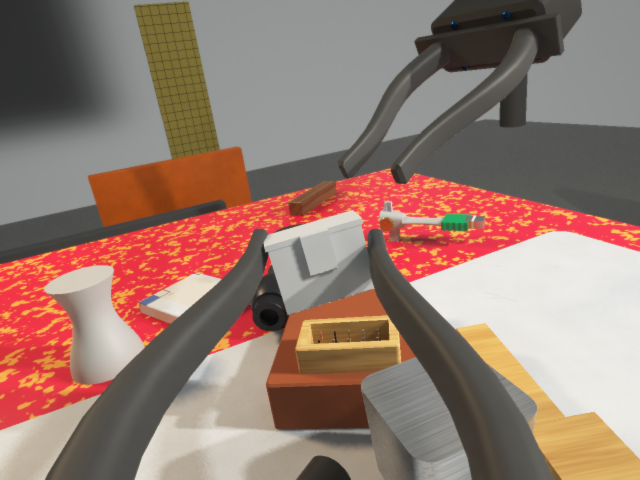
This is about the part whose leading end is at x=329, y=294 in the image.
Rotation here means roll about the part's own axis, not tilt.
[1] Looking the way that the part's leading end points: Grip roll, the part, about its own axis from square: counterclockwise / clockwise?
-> Counterclockwise
